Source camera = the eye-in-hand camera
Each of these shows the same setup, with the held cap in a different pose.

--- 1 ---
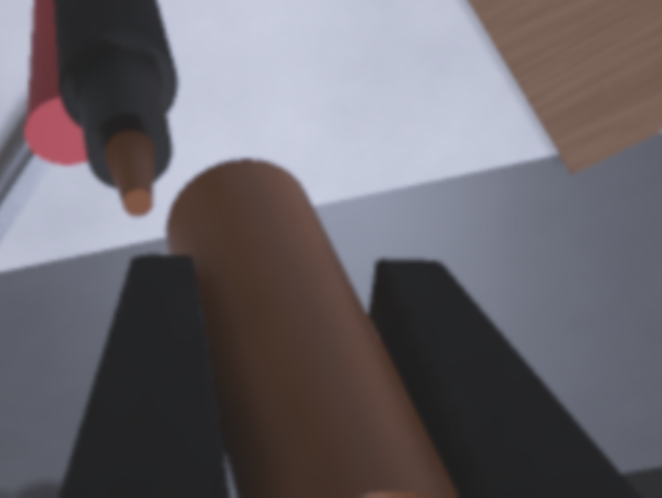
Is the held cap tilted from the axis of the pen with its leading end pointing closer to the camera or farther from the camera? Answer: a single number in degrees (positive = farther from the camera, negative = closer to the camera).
-1
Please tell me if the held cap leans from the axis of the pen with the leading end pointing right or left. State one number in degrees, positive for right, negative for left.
-3
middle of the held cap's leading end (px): (238,223)
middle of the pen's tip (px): (138,203)
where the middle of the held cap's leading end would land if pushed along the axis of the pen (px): (234,208)

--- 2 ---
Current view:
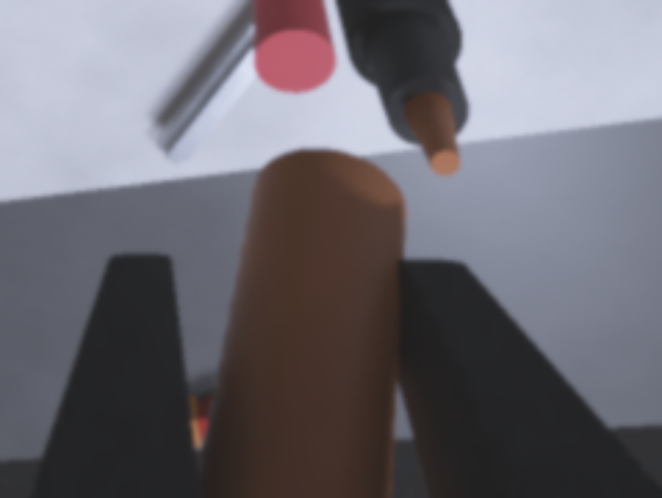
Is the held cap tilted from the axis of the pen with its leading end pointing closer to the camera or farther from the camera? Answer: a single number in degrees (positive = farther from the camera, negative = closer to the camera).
-8
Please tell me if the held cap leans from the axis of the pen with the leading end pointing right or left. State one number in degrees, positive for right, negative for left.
+14
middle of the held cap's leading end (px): (328,200)
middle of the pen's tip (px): (445,163)
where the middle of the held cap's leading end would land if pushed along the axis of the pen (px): (316,132)
